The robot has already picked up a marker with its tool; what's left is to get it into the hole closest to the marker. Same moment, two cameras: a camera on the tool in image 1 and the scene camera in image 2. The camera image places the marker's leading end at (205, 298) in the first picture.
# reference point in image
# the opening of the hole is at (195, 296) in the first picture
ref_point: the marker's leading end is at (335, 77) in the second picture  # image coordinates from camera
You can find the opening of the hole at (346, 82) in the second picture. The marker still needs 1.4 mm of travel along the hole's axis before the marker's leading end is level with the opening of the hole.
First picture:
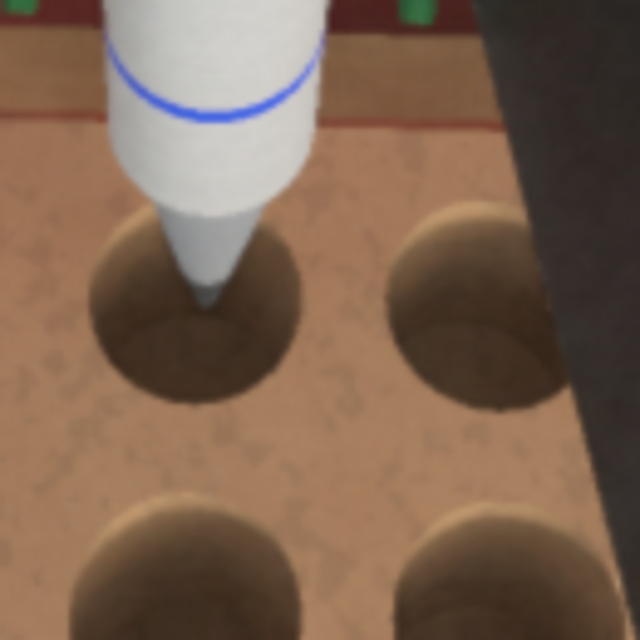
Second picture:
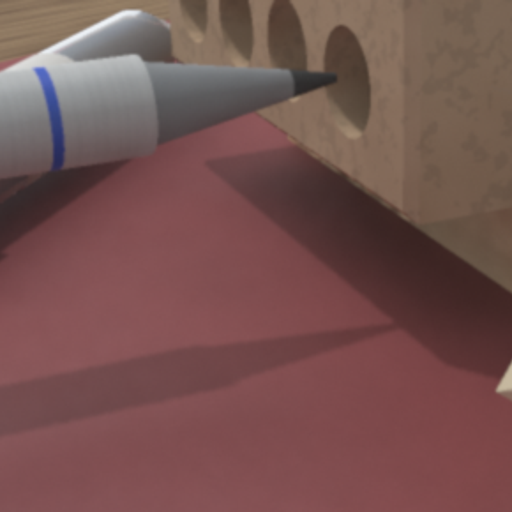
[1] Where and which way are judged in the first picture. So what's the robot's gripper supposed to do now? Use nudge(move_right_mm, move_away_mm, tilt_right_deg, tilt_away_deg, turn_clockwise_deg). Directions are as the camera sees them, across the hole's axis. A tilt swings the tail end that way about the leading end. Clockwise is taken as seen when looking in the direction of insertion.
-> nudge(-0.8, 0.7, 0, 0, 0)
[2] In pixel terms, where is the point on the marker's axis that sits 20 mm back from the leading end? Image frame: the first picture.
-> (209, 179)
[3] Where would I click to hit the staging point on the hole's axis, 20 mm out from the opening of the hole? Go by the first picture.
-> (197, 177)
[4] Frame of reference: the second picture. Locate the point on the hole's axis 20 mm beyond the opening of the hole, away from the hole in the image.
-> (217, 101)
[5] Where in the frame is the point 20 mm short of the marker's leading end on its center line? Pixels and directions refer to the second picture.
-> (206, 96)
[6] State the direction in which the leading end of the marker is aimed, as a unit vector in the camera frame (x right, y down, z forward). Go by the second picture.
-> [0.92, -0.21, 0.32]
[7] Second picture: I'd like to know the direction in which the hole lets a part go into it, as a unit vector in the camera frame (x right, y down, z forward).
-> [0.92, -0.22, 0.32]
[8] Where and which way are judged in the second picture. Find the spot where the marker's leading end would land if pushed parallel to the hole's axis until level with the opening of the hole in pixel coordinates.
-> (344, 76)
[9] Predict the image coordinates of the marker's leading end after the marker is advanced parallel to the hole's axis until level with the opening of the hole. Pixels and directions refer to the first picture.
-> (205, 305)
